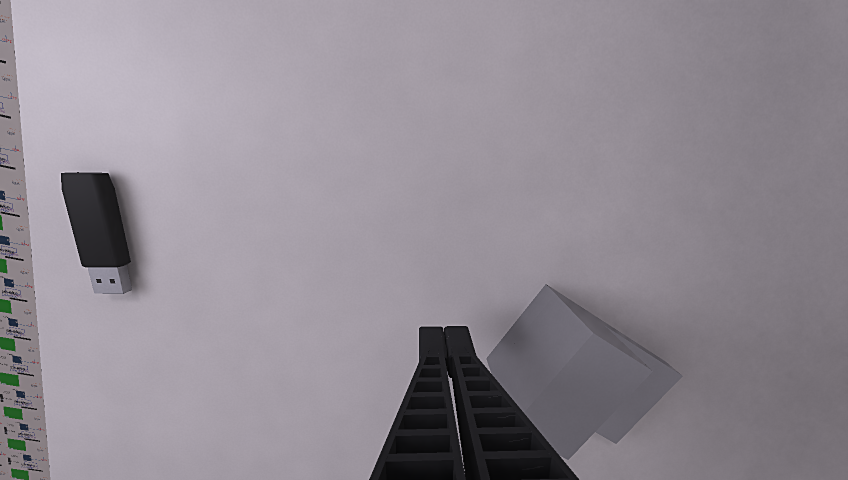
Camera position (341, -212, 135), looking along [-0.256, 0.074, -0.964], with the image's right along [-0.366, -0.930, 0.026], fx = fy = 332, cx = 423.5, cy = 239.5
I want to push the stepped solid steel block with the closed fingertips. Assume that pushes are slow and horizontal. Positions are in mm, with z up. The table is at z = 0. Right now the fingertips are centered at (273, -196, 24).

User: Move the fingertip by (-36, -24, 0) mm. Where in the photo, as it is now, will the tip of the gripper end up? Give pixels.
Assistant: (529, 389)

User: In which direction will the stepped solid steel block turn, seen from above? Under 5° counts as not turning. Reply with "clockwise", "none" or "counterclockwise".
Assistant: counterclockwise
